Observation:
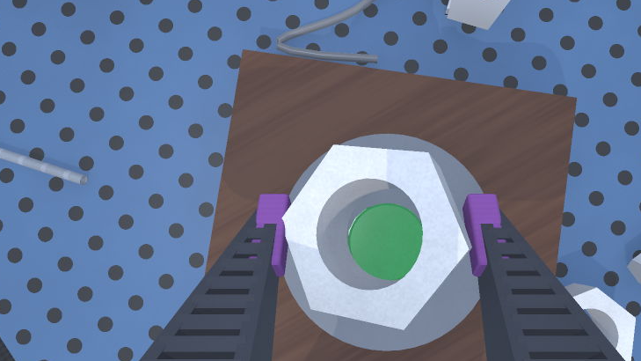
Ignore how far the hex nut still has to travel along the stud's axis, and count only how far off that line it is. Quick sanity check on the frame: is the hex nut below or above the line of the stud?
Above
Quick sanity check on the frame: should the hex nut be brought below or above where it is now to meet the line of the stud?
Below
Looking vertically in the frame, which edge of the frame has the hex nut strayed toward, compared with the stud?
The top edge
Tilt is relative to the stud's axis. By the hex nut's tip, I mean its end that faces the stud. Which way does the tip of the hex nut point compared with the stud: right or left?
Right
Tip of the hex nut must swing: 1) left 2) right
1
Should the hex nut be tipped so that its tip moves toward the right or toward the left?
Its tip should move toward the left.
